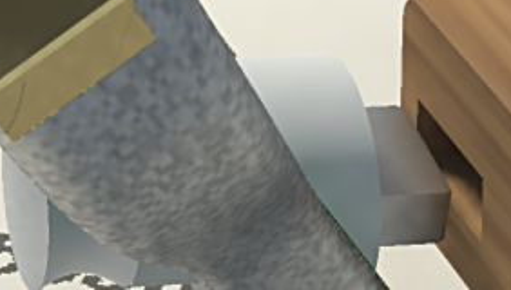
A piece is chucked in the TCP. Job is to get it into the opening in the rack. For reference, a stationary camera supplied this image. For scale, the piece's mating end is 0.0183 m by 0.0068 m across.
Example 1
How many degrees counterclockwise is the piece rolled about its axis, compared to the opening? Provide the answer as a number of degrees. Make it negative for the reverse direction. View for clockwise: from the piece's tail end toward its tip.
-4
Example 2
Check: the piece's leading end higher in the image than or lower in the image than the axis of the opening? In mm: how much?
0 mm
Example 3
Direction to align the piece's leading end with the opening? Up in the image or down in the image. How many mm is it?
0 mm
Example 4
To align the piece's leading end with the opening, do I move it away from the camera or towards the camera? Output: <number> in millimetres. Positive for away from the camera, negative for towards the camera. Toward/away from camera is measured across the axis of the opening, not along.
0
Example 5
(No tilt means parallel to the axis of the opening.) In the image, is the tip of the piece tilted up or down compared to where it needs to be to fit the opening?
down
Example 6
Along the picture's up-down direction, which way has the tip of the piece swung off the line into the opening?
Downward
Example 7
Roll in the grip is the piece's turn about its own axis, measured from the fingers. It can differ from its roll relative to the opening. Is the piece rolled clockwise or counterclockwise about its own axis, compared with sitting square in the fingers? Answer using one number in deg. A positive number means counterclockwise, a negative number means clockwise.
0
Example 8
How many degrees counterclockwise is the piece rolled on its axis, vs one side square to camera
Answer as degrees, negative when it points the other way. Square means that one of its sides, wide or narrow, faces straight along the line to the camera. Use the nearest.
-34
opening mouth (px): (448, 168)
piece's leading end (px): (424, 172)
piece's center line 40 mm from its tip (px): (83, 190)
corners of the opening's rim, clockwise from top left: (417, 97), (483, 178), (481, 242), (416, 159)
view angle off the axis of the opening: 70 degrees
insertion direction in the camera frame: [0.96, -0.13, 0.25]
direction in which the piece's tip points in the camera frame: [0.97, -0.03, 0.24]
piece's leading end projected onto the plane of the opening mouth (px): (448, 168)
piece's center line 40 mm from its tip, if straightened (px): (87, 229)
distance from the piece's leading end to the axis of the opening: 0 mm
